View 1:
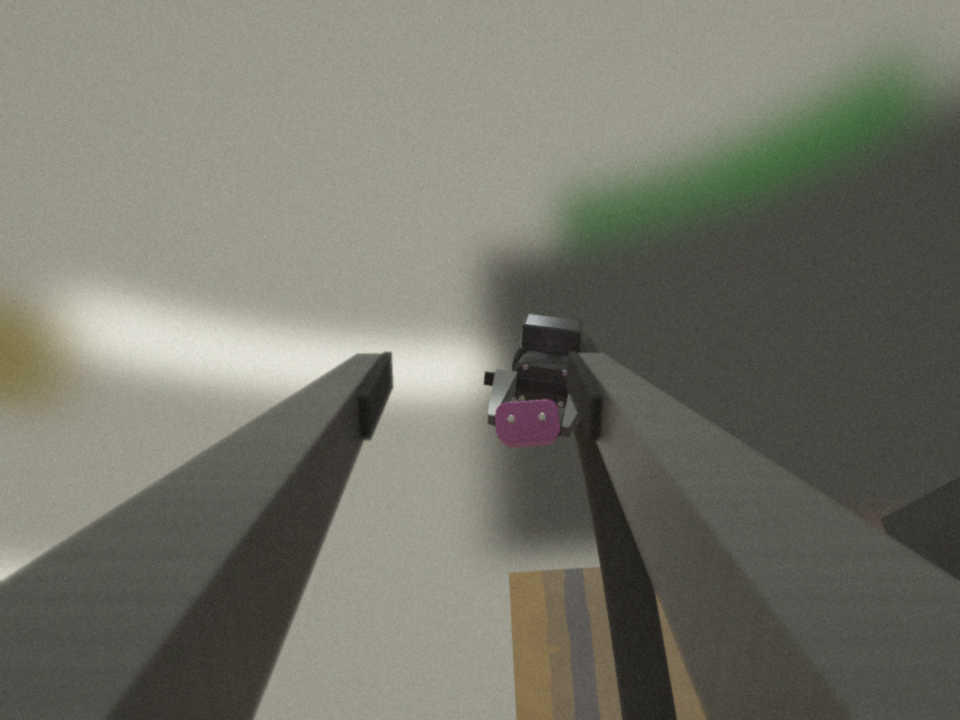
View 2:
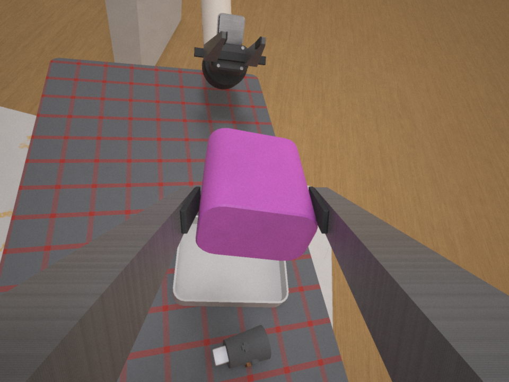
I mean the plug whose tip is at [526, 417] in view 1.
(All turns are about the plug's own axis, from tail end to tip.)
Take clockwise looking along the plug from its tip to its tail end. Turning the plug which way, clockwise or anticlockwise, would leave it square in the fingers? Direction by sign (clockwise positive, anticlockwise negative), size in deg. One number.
13

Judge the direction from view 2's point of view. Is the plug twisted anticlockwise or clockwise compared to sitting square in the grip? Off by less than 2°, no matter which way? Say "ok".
clockwise

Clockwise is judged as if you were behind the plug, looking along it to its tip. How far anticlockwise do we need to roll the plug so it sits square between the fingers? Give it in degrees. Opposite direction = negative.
13

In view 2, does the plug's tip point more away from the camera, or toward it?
away

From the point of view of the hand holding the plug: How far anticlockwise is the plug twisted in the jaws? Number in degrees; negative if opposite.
-13
